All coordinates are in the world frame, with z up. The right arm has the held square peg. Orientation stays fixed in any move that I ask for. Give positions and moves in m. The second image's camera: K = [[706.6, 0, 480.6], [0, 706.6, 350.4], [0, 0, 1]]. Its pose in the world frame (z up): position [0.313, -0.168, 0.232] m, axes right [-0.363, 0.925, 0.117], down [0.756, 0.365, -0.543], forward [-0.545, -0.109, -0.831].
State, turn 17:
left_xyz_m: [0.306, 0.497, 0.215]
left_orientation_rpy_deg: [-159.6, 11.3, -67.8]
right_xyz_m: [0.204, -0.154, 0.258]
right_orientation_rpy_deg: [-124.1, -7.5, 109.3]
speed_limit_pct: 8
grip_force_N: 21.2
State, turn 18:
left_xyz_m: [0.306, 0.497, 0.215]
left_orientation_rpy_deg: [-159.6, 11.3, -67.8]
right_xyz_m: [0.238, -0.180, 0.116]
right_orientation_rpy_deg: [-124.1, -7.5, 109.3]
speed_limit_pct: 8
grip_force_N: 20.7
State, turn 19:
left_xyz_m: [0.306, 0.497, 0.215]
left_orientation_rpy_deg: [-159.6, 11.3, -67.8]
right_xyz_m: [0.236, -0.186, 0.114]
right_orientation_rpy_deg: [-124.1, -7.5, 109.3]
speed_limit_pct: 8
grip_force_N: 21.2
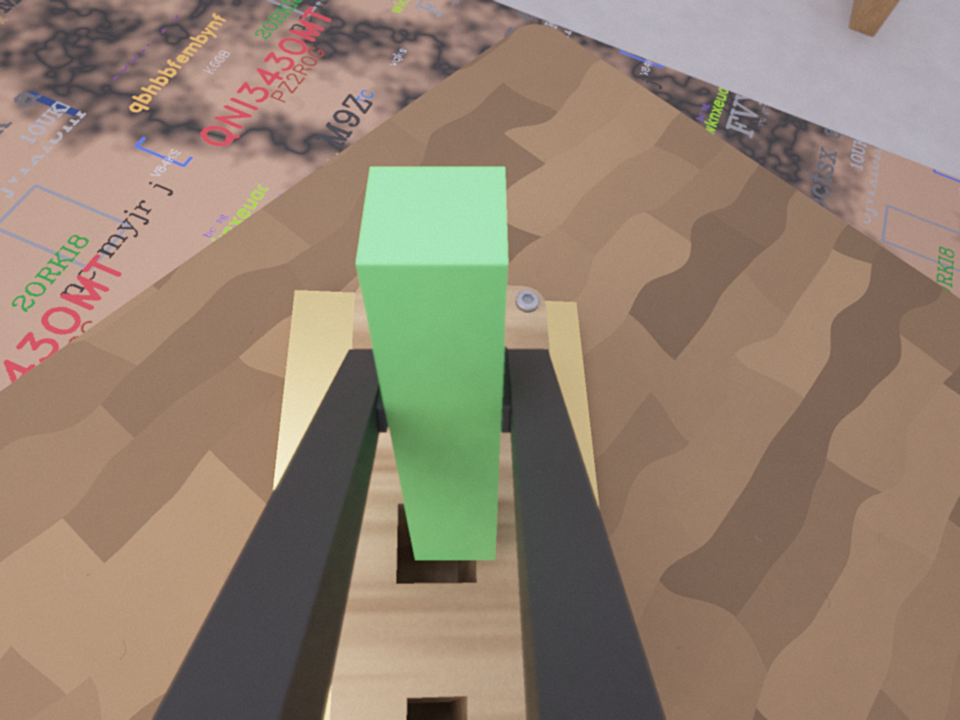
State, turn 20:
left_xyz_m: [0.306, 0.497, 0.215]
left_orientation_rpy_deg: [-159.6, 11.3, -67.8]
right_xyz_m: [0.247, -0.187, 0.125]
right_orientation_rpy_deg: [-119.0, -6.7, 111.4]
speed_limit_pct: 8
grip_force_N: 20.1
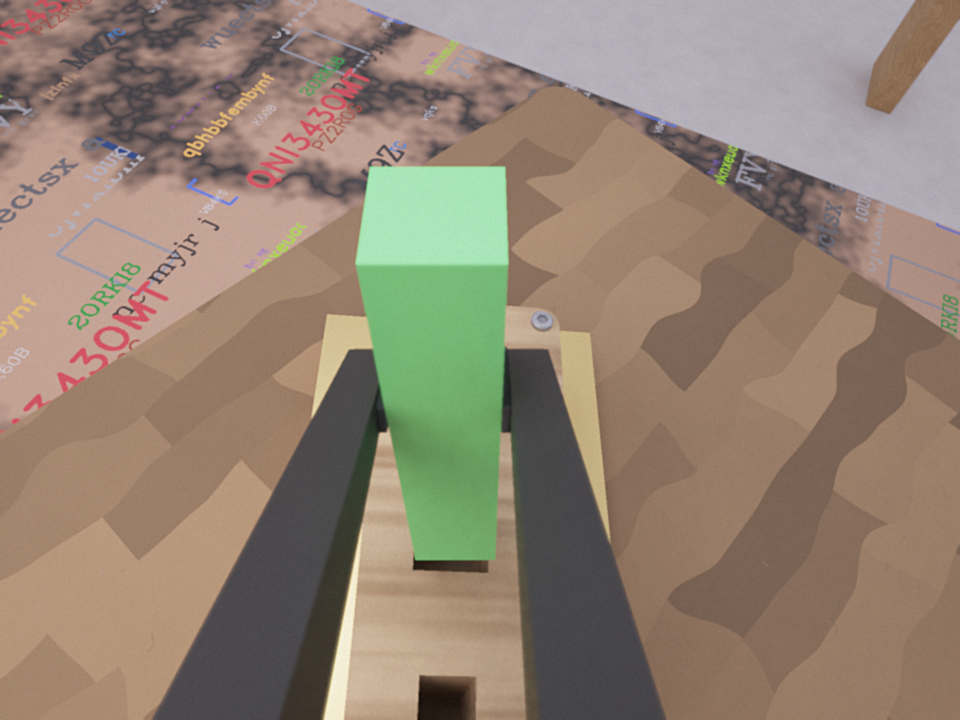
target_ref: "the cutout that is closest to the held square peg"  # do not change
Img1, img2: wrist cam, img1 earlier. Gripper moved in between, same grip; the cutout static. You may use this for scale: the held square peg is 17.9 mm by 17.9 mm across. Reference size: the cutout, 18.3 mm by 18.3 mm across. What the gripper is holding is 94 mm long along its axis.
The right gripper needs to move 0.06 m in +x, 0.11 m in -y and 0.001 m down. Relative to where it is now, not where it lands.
[0.060, -0.110, -0.001]
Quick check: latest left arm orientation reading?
[-159.6, 11.3, -67.8]
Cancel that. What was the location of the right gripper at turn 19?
[0.236, -0.186, 0.114]
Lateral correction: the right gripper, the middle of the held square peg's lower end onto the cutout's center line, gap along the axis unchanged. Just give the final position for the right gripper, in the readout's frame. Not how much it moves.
[0.245, -0.188, 0.125]
